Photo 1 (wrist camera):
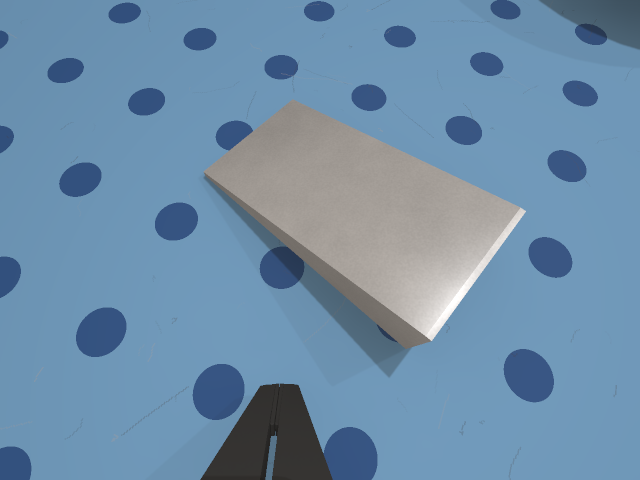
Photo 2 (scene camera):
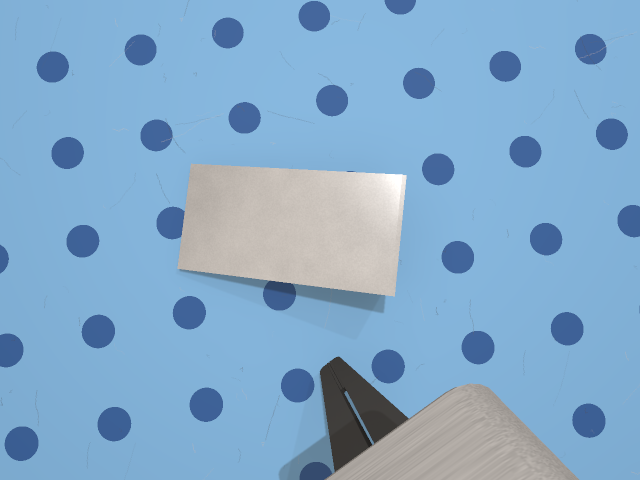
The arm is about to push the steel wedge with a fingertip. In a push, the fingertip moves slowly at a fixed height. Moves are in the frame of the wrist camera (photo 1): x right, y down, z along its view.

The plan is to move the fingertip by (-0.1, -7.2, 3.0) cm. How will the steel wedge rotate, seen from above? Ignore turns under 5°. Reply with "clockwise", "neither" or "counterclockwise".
clockwise
